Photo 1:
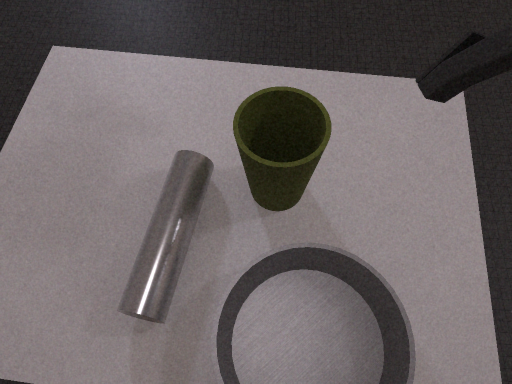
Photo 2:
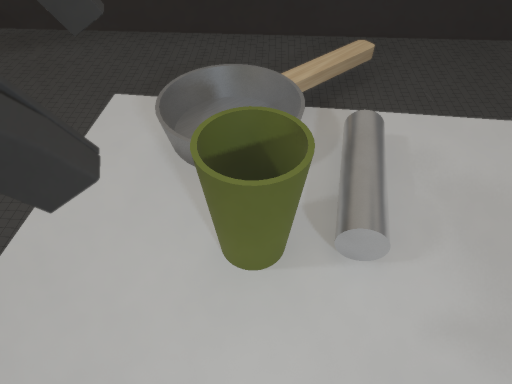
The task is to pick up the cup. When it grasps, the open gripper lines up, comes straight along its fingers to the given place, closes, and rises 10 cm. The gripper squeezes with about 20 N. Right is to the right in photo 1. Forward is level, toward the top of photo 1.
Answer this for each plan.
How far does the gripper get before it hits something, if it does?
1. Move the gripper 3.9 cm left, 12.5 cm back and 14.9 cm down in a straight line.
About 8.7 cm
